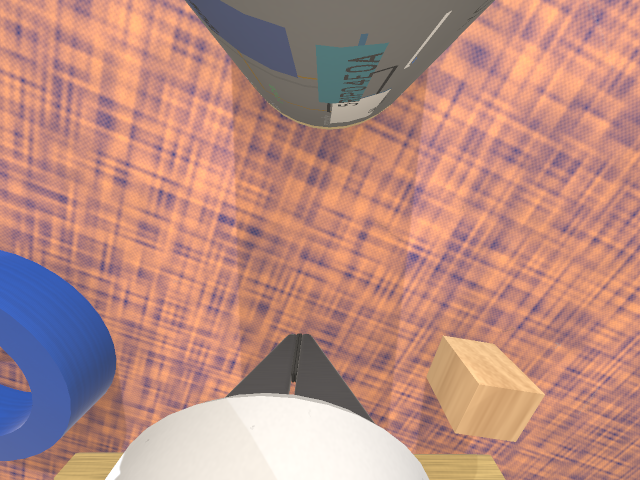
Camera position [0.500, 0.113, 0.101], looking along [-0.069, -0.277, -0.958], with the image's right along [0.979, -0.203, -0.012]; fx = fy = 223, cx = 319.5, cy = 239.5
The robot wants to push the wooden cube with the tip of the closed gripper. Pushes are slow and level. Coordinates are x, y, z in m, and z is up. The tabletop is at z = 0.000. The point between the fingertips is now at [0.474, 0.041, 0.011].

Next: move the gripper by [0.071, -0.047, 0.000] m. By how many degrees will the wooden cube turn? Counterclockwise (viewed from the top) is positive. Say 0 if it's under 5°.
31
